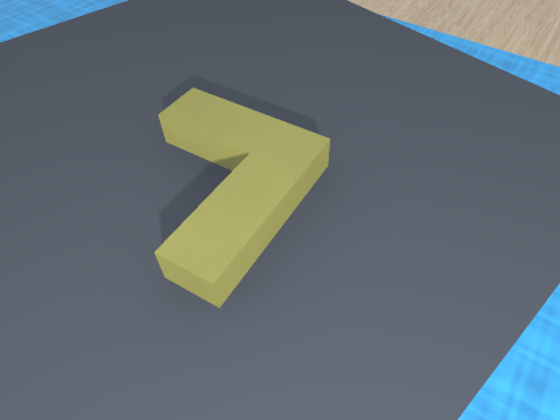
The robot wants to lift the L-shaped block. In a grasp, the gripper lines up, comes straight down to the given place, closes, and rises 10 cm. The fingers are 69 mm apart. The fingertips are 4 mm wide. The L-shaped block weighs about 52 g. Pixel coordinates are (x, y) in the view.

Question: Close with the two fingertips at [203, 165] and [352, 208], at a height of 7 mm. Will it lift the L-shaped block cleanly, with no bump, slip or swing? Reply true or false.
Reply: true
